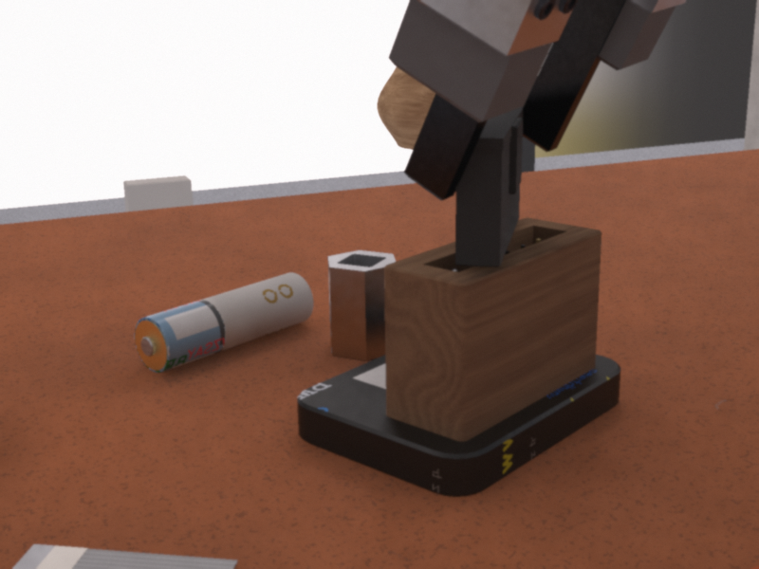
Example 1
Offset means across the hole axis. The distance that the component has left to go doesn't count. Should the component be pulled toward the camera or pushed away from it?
pulled
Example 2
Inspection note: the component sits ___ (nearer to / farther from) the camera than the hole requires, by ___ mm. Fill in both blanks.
Farther from, 1.4 mm
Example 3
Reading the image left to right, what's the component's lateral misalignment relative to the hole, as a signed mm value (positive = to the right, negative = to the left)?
-1.9 mm
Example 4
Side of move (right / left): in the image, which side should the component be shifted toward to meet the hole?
Right
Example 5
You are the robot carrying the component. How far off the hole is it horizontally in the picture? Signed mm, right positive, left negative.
-1.9 mm
